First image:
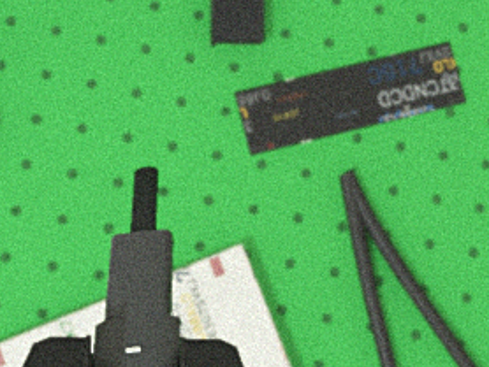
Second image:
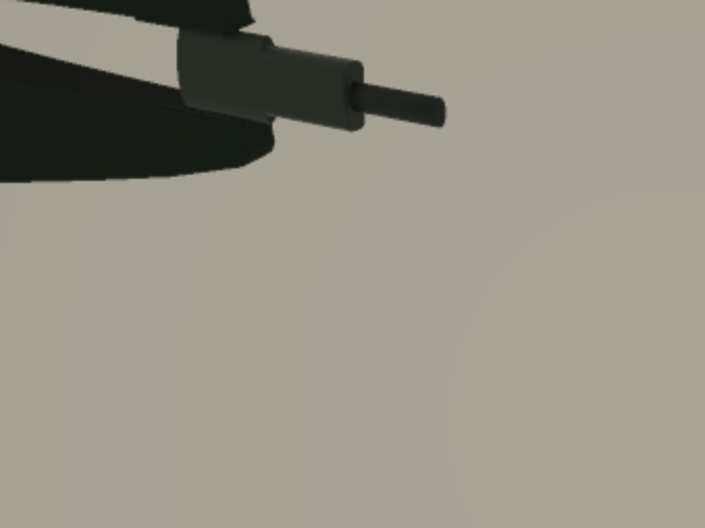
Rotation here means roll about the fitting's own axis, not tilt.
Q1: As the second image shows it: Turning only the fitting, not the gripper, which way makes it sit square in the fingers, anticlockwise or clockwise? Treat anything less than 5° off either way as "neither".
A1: anticlockwise

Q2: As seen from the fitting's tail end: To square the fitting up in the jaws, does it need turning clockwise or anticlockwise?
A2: clockwise
